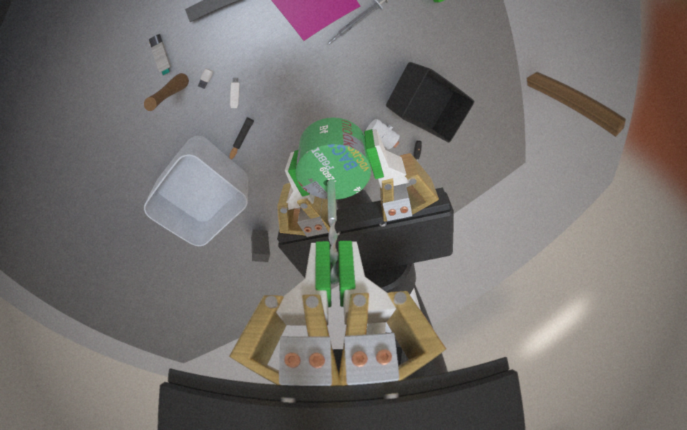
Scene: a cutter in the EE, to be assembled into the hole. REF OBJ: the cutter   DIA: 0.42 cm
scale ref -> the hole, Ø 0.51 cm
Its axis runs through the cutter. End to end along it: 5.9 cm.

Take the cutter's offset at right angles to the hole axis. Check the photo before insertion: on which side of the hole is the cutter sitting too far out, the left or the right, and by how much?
The right, 2 mm
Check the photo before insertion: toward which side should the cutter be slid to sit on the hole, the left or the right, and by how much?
The left, 2 mm
